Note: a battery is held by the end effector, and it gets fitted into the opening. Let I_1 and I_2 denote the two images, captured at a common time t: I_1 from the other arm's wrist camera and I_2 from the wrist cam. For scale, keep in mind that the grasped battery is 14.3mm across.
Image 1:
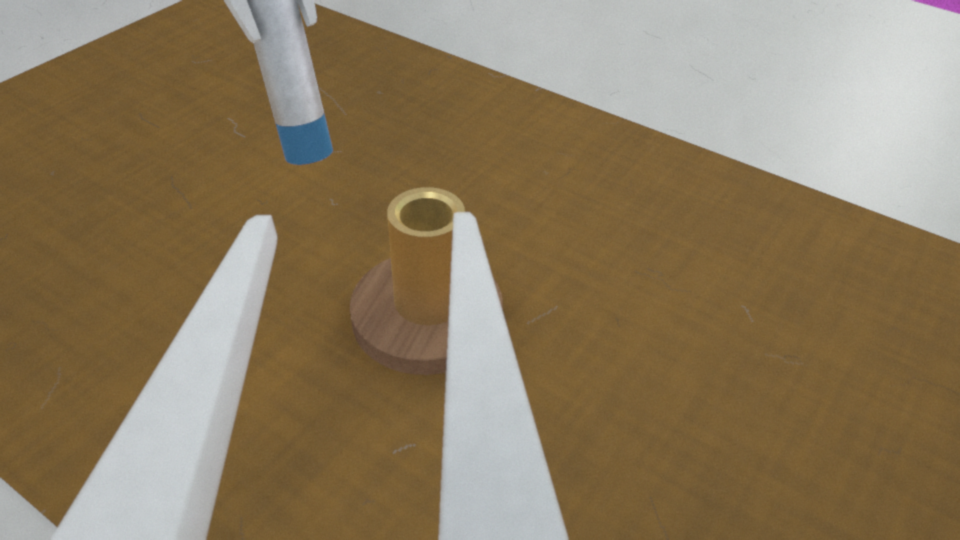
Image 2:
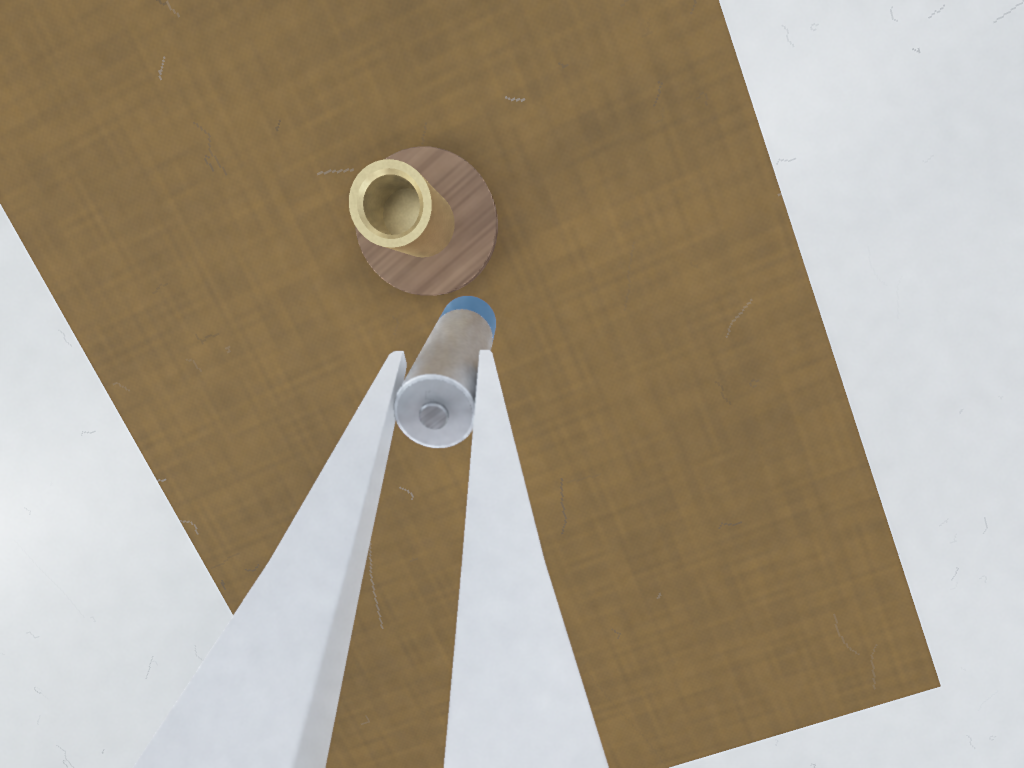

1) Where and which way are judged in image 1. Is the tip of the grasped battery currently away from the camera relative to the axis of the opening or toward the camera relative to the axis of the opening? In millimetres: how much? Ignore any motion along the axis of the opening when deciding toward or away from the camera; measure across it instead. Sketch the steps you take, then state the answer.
Image 1: tip at [309, 155], opening at [426, 211]
Image 2: tip at [469, 322], opening at [390, 204]
Let g be the gap along the axis, d the offset away from image 1's camera, and s the offset to the right in image 1
s ≈ -32.5 mm
In image 1 it looks 17.7 mm out along the axis: 0.77 g + 0.63 d + 0.06 s = 17.7
In image 2 it looks 15.4 mm across the axis (down is positive): 0.99 d + 0.14 s = 15.4
Solving: g = 9.0 mm, d = 20.2 mm
Answer: away, 20.2 mm

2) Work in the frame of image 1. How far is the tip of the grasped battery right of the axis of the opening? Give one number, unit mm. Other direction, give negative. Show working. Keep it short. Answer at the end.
Tip at [309, 155], opening at [426, 211]
Gap along the axis ≈ 8.7 mm
Pushed straight in, it lands at [313, 178]
Its miss has a component of 109.3 px left
Scale that way ≈ 3.36 px/mm
Offset = 109.3 / 3.36 = 32.5 mm
Answer: -32.5

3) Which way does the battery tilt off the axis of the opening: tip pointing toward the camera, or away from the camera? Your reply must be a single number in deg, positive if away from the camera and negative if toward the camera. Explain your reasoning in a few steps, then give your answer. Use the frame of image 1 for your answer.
If it were straight, the battery would be seen about 55° from end-on
It's seen about 69° from end-on
Its back end leans 69 - 55 = 14° away from the camera, so its tip points toward the camera
Answer: -14
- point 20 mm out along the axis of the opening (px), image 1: [424, 155]
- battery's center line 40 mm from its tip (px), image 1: [275, 21]
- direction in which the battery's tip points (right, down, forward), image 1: [0.13, 0.85, 0.52]
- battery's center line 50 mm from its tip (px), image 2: [434, 413]
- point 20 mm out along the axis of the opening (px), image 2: [364, 188]
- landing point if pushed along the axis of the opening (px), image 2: [473, 320]

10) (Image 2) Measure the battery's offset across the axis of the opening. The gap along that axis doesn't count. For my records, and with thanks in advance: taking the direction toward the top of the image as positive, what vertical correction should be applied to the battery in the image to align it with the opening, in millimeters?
+31.2 mm

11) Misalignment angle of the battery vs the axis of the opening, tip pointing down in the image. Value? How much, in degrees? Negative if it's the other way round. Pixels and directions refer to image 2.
-15

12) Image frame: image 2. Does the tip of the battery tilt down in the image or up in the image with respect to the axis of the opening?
up
